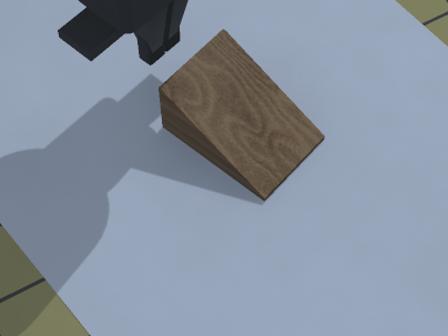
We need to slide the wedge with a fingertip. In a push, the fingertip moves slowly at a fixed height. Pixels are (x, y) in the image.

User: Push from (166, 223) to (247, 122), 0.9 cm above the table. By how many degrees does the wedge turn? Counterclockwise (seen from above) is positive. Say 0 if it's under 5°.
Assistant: 31
